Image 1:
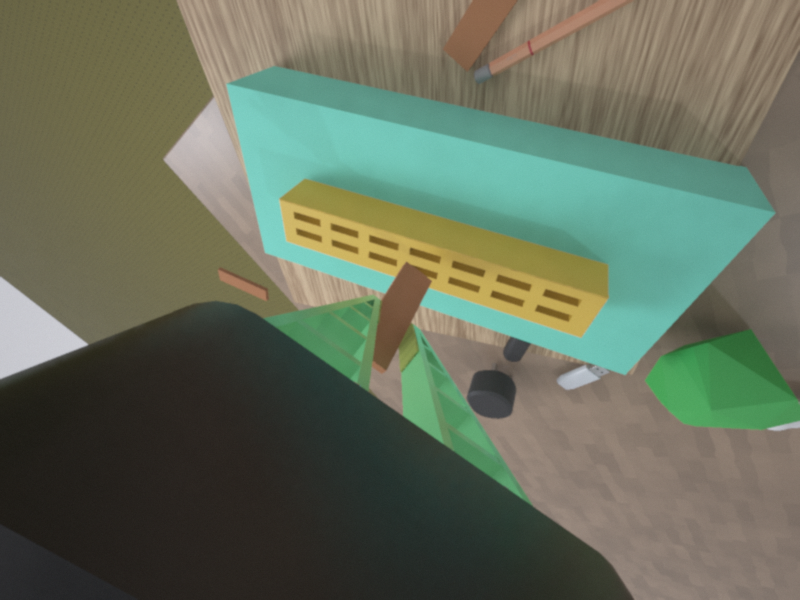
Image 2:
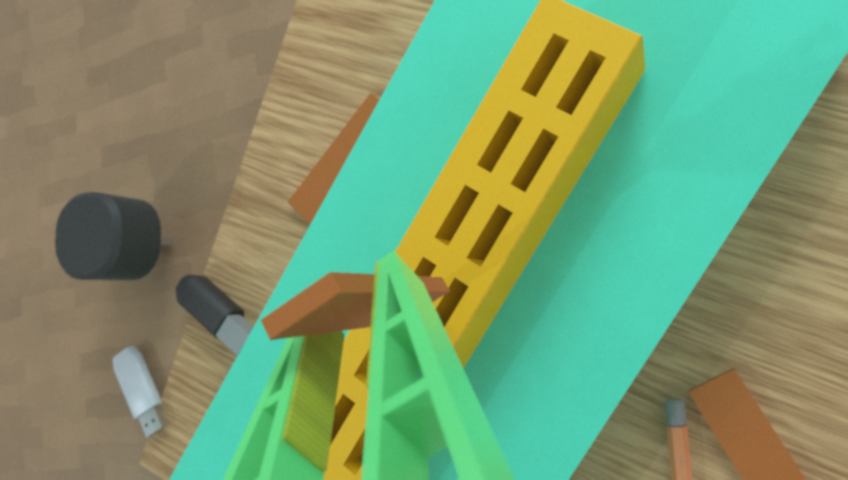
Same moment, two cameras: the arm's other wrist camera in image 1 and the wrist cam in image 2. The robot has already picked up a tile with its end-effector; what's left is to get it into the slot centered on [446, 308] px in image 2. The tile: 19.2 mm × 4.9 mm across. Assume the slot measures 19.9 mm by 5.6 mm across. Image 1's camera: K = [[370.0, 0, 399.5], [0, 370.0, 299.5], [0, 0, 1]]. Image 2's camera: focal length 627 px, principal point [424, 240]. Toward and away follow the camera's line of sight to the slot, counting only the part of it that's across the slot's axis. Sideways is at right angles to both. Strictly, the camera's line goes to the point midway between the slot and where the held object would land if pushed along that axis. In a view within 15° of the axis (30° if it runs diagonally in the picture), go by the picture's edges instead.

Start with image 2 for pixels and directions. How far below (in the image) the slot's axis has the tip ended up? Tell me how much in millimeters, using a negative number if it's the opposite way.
-2.9

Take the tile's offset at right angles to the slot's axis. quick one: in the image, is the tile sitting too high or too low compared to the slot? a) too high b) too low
a

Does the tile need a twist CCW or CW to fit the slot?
It needs a 27° twist CCW.

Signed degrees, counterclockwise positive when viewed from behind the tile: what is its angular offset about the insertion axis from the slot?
-27

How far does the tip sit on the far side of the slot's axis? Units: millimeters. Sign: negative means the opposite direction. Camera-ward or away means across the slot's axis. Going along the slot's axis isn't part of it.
+3.9

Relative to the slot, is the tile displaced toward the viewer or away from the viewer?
Away from the viewer

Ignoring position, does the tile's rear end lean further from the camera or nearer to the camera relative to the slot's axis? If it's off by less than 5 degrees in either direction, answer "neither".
neither
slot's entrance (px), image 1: [424, 255]
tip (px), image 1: [417, 273]
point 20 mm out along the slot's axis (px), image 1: [413, 275]
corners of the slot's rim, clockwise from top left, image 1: [409, 247], [441, 256], [439, 263], [409, 254]
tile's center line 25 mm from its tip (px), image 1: [402, 300]
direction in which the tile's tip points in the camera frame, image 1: [0.37, -0.64, 0.67]
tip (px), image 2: [420, 300]
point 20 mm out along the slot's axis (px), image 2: [423, 310]
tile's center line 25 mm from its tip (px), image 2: [387, 302]
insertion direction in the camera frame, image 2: [0.36, 0.07, 0.93]
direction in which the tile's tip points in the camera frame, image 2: [0.36, 0.07, 0.93]
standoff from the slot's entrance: 11.7 mm
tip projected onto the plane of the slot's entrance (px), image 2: [434, 299]
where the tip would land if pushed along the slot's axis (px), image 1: [423, 261]

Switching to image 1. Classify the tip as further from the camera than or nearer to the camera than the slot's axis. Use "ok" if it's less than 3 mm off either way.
further

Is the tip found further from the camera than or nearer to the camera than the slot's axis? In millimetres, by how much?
4.7 mm further
